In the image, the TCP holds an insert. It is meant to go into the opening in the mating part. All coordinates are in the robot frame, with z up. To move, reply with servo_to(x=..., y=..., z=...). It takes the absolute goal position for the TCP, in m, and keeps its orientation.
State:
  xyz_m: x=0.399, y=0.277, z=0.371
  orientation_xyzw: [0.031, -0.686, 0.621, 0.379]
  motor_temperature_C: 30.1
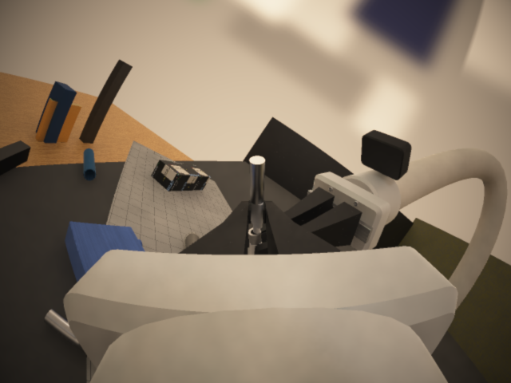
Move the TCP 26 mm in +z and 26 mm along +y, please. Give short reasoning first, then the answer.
Now at x=0.399, y=0.277, z=0.371
Move by x=0.000, y=0.026, z=0.026
x: 0.399 + 0.000 = 0.399
y: 0.277 + 0.026 = 0.303
z: 0.371 + 0.026 = 0.397
So: servo_to(x=0.399, y=0.303, z=0.397)

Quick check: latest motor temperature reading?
30.1 C
